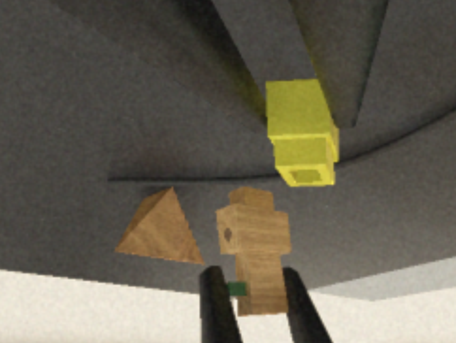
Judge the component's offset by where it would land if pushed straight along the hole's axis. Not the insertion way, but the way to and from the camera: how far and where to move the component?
17.3 mm closer to the camera
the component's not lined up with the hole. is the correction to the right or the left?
to the right
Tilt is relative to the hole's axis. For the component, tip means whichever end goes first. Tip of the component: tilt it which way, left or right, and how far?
4.1° to the right
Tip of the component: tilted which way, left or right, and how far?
4.1° to the left
